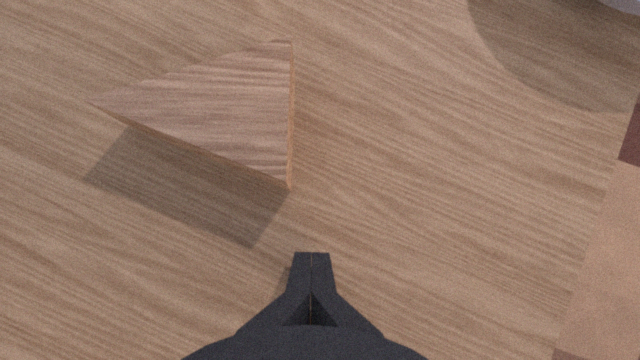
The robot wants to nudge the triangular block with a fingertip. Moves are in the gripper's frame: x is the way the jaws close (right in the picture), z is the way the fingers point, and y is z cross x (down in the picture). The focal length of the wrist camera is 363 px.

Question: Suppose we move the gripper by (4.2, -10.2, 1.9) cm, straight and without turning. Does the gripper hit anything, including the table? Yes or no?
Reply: No
